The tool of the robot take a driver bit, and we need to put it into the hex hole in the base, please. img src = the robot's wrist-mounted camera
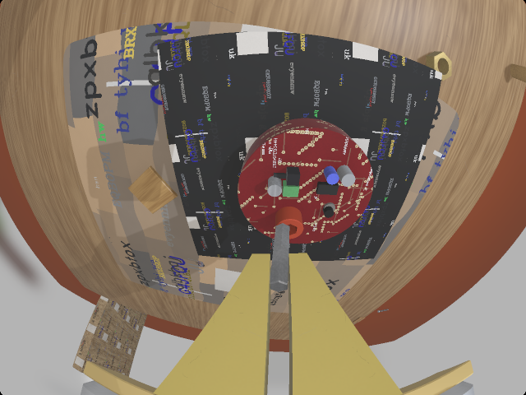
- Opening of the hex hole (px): (289, 230)
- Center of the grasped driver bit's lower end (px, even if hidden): (282, 228)
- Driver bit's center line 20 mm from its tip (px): (280, 257)
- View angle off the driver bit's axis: 39 deg
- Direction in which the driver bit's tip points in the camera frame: [0.12, -0.51, 0.85]
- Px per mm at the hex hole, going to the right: 1.9
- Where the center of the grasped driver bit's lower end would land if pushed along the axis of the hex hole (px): (282, 225)
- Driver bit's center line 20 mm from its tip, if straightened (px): (283, 259)
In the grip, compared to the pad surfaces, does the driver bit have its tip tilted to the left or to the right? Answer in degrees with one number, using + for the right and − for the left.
+4
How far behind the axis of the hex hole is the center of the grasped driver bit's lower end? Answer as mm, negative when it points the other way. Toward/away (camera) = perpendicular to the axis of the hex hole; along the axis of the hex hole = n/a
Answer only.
-3.4
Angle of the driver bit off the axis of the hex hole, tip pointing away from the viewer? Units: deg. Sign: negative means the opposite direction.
+6
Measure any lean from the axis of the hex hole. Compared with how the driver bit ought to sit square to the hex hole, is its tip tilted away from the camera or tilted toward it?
Away from the camera
